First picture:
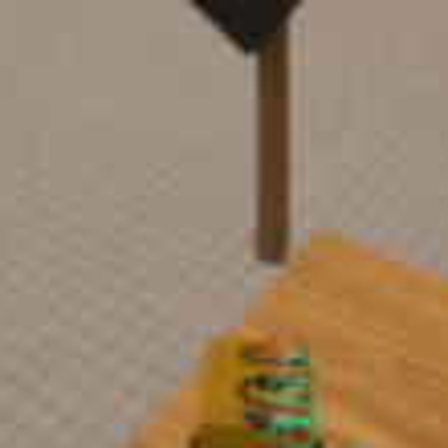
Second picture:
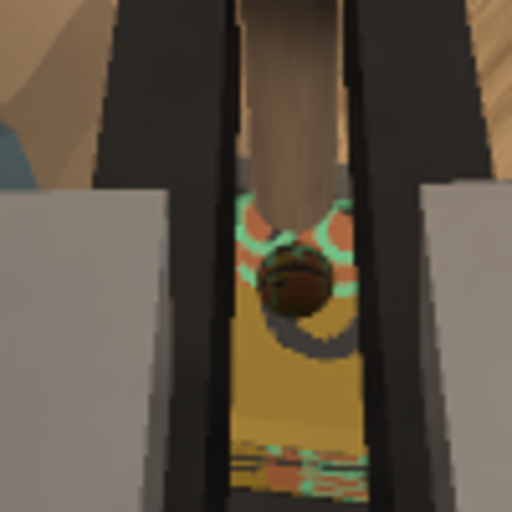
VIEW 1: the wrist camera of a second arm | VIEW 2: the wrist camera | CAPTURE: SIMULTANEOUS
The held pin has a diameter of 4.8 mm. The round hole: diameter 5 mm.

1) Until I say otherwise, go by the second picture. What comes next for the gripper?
It's lined up and straight, so guide it straight in.
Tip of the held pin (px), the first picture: [271, 257]
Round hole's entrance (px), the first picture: [270, 382]
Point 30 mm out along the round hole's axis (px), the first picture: [272, 172]
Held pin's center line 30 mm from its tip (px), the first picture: [272, 49]
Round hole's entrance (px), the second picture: [295, 280]
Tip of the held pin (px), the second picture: [294, 192]
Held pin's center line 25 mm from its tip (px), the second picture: [291, 32]
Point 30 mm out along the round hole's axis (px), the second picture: [292, 120]
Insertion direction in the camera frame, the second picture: [-0.02, 0.47, 0.88]
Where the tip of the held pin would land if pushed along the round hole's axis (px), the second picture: [295, 280]
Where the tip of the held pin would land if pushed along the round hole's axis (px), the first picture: [270, 382]
